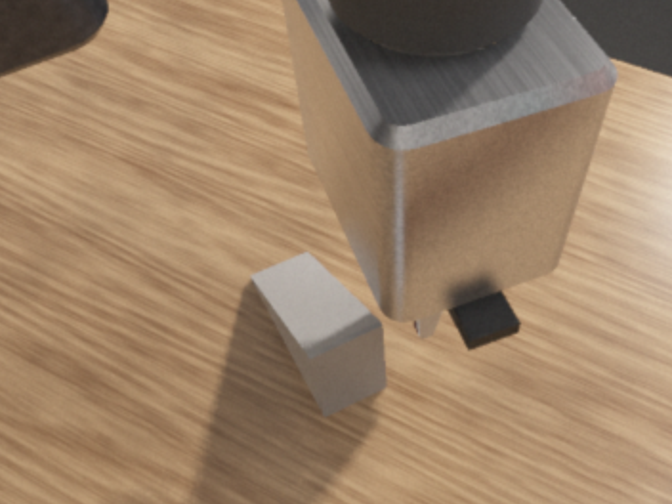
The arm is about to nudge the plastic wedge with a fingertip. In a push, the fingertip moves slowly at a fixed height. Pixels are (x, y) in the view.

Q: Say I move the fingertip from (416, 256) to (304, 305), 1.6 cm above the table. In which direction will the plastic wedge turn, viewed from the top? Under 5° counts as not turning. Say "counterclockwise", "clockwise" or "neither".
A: counterclockwise
